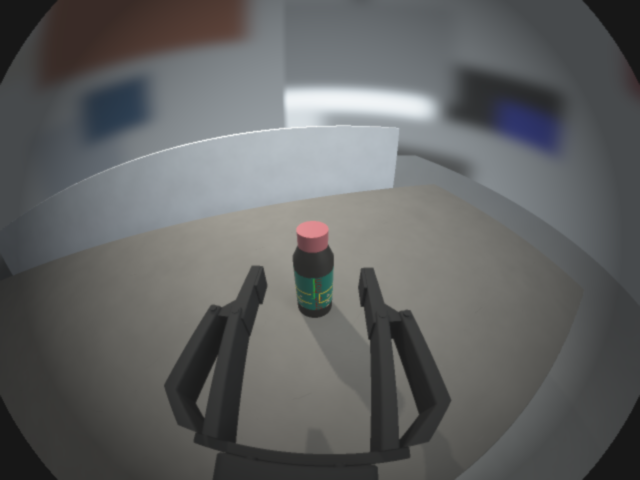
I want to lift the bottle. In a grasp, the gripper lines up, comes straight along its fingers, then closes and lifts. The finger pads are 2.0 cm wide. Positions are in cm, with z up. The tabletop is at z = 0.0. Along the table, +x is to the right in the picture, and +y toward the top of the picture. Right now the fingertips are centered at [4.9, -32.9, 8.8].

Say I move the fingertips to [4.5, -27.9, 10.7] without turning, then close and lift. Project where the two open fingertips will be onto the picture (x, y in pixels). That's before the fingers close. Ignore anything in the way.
[269, 221] and [348, 221]

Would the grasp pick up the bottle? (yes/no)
yes

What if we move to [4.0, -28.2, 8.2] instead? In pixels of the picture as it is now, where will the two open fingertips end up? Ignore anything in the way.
[266, 245] and [341, 246]

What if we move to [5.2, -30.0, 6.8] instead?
[278, 270] and [356, 271]
